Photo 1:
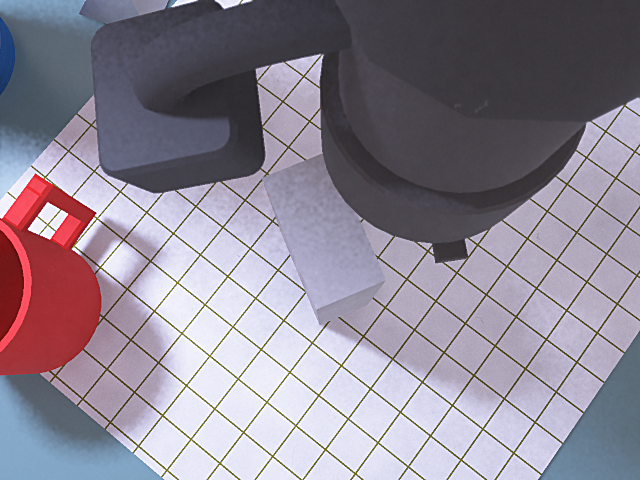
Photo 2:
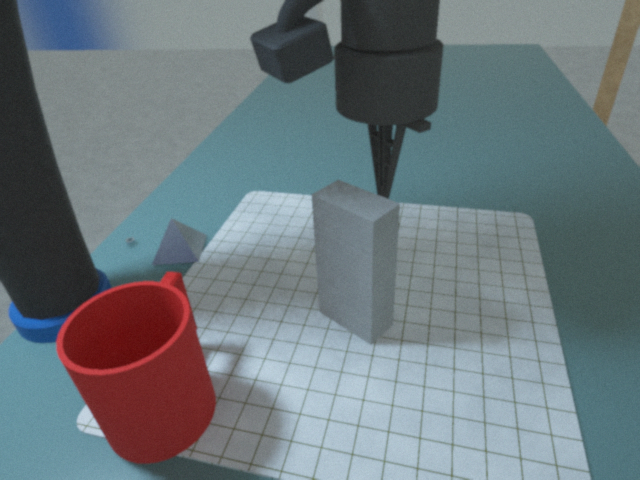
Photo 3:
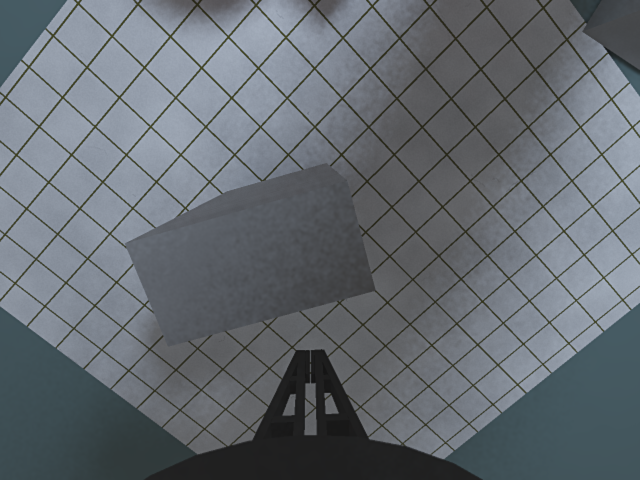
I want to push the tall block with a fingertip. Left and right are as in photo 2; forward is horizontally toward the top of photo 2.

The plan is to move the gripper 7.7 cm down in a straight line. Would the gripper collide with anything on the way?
Yes
